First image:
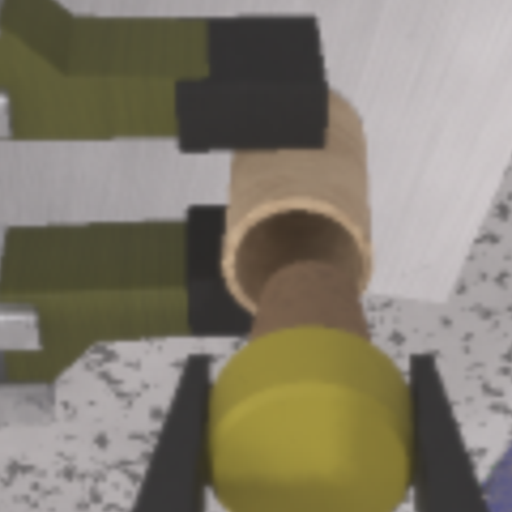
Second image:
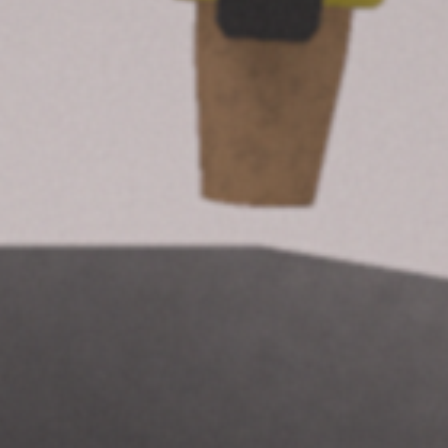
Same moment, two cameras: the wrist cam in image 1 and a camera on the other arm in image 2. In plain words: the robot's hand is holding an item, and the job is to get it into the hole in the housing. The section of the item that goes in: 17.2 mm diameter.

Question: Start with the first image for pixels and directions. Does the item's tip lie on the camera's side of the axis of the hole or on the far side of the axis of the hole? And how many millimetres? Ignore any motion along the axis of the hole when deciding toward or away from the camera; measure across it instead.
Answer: camera's side, 0.2 mm
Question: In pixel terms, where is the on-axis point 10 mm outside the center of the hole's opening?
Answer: (297, 307)
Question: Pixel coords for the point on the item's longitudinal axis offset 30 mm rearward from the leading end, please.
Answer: (310, 449)
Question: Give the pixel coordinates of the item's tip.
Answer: (310, 303)
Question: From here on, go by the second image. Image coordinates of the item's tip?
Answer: (257, 199)
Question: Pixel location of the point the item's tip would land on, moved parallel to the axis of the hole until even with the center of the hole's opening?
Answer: (250, 281)
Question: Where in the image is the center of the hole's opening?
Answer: (251, 284)
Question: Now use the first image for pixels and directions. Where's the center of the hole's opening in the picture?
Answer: (298, 265)
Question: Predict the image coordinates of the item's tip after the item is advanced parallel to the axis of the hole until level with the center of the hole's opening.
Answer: (310, 264)
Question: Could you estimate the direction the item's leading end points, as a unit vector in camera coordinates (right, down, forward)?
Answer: [0.00, -0.62, 0.79]
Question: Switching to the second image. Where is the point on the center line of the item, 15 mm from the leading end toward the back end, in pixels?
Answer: (268, 65)
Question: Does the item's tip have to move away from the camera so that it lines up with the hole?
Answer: no
